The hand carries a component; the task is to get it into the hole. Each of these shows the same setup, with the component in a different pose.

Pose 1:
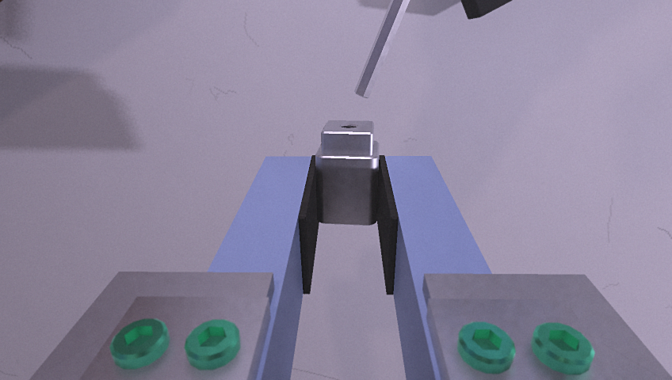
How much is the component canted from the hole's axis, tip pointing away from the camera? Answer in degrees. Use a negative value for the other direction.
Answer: 0
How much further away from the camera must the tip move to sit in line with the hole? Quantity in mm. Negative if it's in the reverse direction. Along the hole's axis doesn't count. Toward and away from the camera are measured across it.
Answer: 4.4
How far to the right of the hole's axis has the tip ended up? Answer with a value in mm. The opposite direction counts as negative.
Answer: 2.9
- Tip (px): [361, 95]
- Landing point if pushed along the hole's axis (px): [360, 130]

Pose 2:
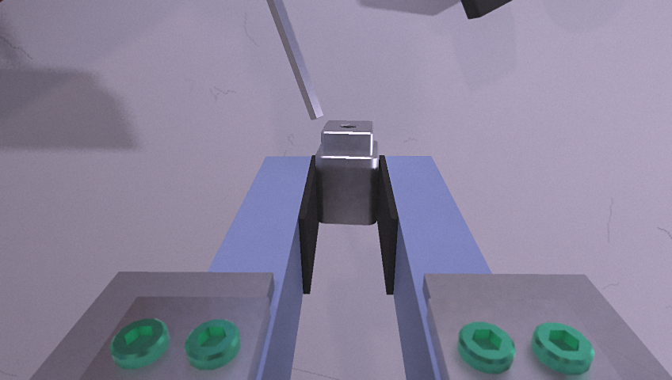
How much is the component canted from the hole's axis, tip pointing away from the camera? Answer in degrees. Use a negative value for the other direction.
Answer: -3
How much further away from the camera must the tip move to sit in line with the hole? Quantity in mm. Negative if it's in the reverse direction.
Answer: -0.5
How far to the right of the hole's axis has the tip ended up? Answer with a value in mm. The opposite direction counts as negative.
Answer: -7.8
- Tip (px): [317, 117]
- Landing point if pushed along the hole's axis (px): [318, 125]

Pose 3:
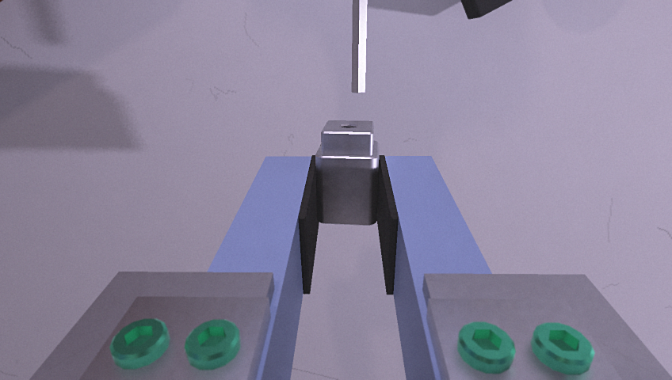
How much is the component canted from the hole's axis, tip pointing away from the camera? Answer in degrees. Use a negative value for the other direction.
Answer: 1
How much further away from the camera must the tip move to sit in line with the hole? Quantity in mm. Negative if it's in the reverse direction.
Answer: -2.2
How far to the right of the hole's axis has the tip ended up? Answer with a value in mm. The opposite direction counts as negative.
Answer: 2.4
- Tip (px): [358, 92]
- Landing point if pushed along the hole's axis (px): [358, 124]

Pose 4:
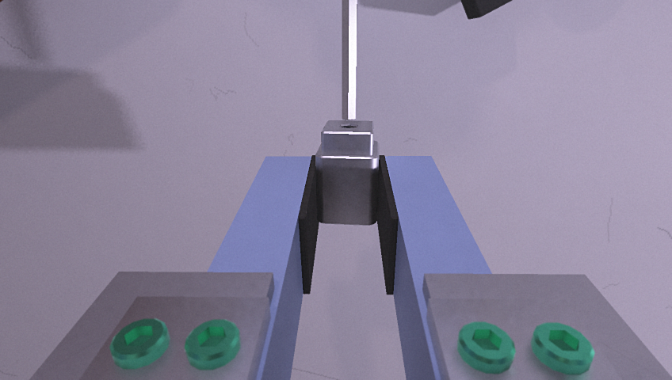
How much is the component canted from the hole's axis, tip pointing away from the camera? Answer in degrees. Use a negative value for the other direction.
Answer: 0
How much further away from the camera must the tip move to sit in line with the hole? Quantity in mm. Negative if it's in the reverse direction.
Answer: 0.0
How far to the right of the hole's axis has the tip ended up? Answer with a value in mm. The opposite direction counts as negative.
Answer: 0.0
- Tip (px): [348, 118]
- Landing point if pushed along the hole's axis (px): [348, 125]

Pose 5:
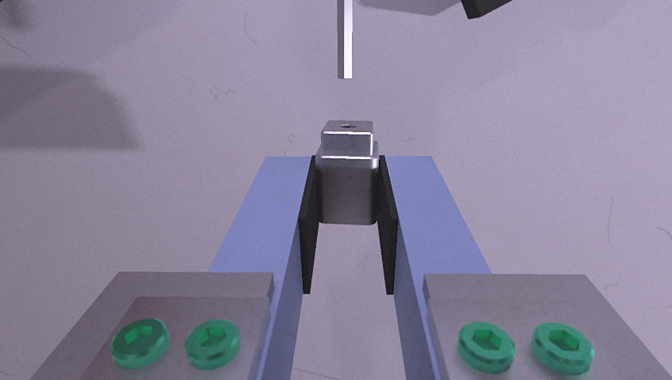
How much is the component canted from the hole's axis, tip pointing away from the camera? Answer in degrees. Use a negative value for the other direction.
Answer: 0
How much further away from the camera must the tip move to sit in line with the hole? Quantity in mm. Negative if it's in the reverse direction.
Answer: 0.8
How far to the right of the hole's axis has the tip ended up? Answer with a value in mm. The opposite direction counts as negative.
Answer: -1.0
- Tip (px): [344, 78]
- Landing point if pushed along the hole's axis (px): [344, 126]

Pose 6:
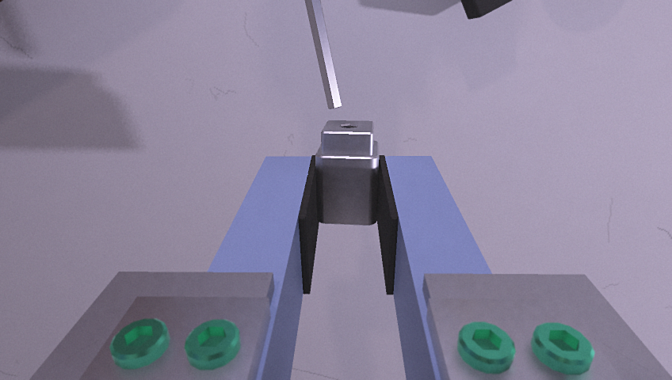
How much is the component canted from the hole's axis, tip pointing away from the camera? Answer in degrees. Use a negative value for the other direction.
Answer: -1
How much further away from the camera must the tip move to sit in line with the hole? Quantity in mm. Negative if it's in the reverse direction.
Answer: 0.0
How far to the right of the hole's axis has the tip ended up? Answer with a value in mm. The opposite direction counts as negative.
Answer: -3.4
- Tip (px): [335, 107]
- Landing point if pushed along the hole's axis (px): [335, 125]
